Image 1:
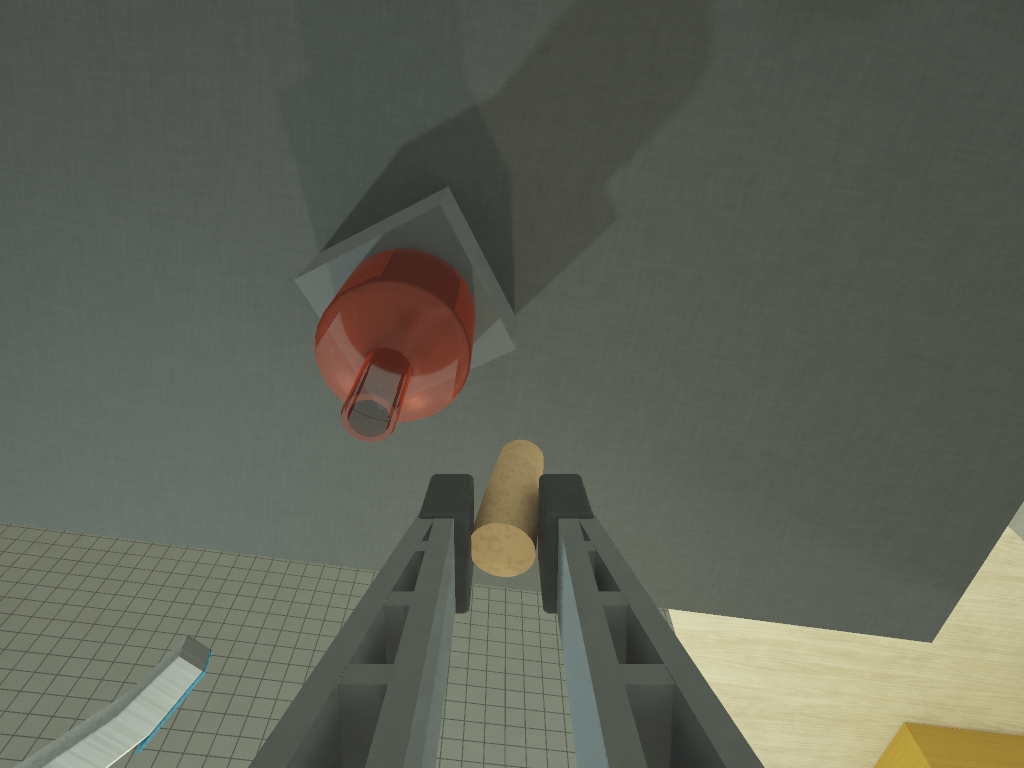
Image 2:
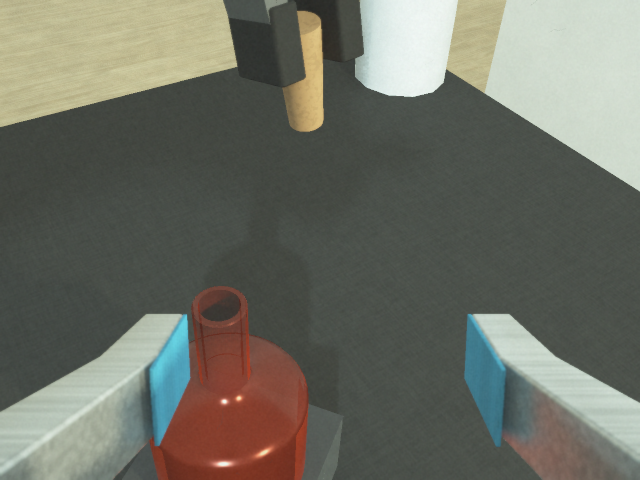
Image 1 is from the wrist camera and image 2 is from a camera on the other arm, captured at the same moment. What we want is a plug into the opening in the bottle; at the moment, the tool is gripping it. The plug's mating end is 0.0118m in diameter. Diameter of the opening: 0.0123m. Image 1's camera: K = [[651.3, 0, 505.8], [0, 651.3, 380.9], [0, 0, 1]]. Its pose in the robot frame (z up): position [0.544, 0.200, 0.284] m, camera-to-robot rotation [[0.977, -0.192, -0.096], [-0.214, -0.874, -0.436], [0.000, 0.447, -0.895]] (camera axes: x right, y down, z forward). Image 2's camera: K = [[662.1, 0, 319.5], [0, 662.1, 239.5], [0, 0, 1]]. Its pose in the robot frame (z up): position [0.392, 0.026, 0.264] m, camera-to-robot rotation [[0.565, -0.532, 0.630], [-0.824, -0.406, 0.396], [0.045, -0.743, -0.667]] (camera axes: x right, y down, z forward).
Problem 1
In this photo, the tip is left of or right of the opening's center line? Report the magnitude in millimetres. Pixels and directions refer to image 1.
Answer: right, 39.6 mm
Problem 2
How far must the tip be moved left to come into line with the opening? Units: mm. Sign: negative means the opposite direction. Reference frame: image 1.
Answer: 39.6
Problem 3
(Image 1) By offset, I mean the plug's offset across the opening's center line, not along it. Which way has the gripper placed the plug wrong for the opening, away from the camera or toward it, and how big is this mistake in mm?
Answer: Toward the camera, 20.3 mm.
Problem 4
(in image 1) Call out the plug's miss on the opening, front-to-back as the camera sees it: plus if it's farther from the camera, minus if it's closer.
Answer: -20.3 mm
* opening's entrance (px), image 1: (368, 418)
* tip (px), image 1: (521, 458)
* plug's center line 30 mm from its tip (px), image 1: (502, 546)
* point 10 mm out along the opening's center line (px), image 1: (361, 436)
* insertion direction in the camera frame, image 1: [0.00, -0.45, 0.89]
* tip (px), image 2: (306, 121)
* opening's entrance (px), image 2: (219, 305)
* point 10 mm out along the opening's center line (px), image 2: (217, 280)
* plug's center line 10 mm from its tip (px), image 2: (303, 92)
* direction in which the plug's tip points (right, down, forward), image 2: [0.06, 0.68, 0.73]
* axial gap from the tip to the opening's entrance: 38.8 mm
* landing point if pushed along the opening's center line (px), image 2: (302, 222)
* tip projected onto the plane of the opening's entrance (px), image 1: (518, 381)
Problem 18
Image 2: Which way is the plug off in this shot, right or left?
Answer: It's off to the right.
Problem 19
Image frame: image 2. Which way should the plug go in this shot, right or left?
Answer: It should go left.
